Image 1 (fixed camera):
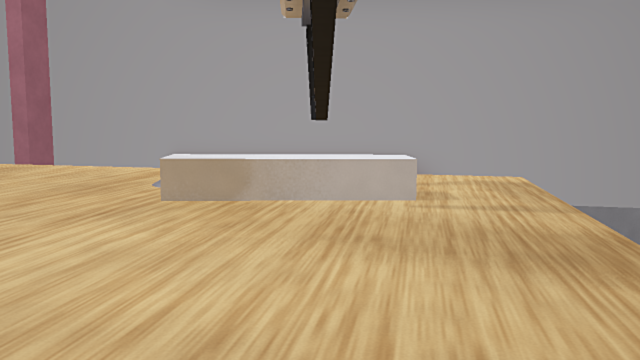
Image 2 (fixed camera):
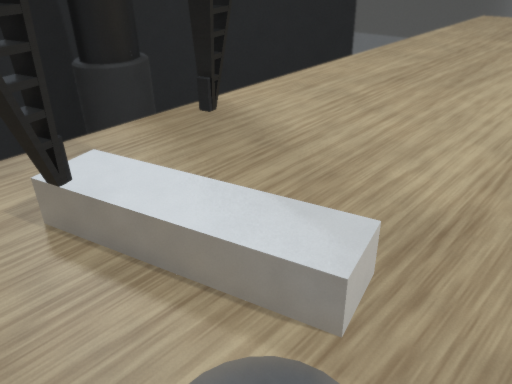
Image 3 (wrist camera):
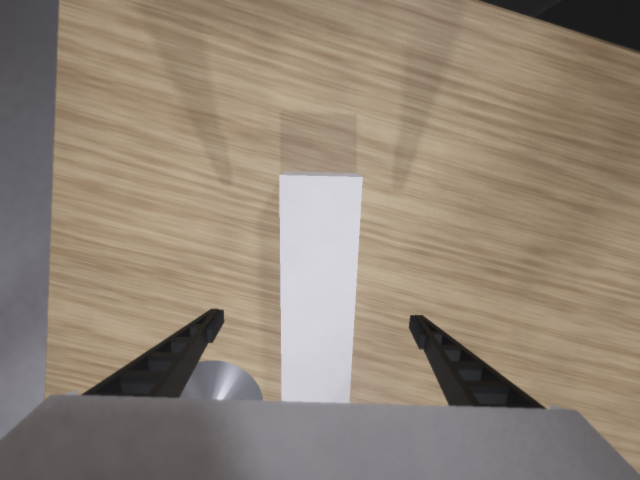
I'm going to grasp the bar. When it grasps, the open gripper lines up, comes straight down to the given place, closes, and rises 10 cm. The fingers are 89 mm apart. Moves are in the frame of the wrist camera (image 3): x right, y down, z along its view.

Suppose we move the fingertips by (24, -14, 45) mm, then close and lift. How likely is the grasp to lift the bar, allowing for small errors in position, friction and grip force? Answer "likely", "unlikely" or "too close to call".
too close to call

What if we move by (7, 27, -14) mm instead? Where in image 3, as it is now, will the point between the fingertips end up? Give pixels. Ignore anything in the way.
(331, 388)

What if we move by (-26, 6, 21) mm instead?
(270, 319)

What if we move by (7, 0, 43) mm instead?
(328, 301)

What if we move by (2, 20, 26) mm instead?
(321, 342)

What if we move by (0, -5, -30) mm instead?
(315, 324)

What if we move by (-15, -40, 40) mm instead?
(293, 236)

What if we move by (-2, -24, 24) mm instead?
(313, 264)
